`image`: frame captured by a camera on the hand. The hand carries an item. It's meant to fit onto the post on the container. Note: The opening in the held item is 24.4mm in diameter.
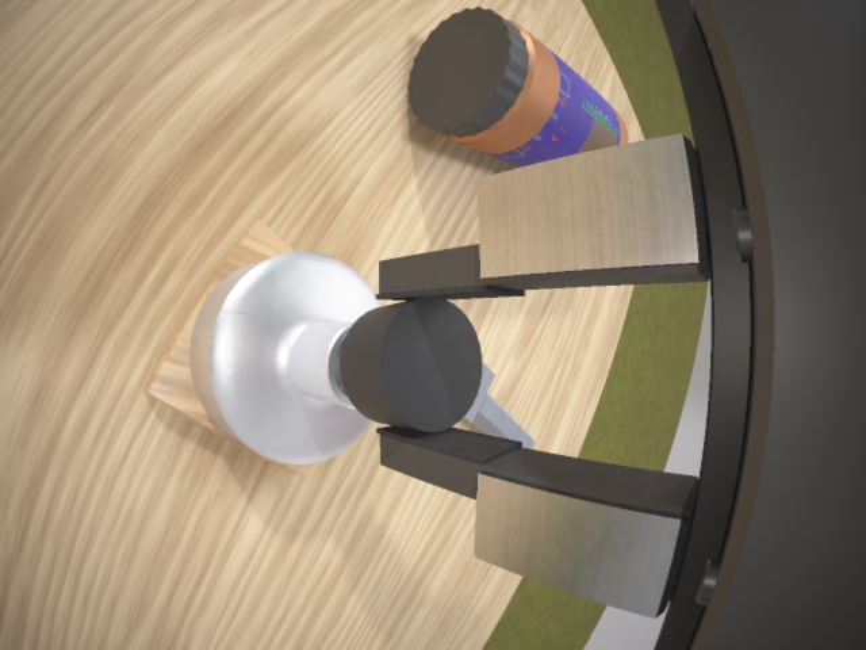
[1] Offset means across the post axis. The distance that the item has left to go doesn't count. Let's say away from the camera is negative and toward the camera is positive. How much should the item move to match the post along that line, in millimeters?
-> -2.1 mm
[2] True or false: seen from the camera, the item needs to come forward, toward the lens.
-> False
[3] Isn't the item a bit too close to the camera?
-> Yes
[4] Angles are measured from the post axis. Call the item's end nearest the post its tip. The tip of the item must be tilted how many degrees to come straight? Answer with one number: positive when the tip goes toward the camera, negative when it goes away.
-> +7.6°
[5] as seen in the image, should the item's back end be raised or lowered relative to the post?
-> it should be lowered.
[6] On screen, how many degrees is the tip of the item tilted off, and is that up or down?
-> 4.0°, down
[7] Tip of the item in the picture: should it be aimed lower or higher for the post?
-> higher
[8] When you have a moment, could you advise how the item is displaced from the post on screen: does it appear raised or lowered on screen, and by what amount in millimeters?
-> Raised, 1.0 mm
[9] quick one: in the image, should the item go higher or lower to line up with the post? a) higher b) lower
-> b
